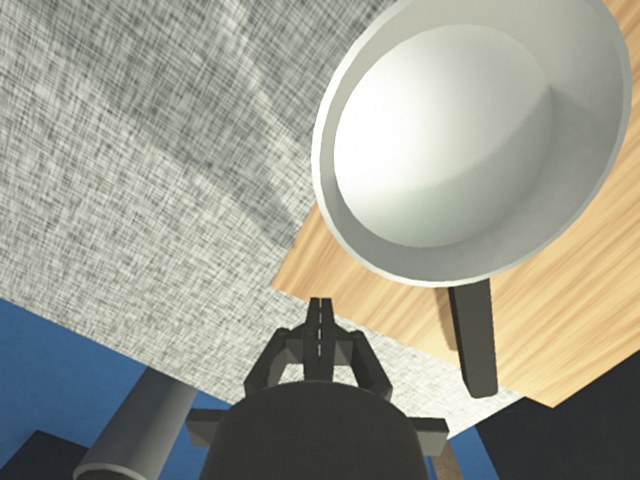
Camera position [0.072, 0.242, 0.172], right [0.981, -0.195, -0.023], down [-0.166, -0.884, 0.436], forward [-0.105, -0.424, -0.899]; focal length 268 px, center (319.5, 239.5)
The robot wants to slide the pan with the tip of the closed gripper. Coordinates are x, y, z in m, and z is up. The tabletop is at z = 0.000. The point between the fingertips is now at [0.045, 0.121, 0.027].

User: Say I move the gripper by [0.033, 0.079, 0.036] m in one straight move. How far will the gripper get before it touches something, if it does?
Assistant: All the way

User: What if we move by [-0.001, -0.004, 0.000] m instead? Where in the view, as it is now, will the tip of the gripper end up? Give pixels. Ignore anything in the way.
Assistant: [319, 313]

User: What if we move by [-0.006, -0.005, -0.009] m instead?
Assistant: [314, 307]

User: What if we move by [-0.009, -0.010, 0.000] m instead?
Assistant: [310, 321]

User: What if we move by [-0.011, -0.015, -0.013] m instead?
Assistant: [310, 314]
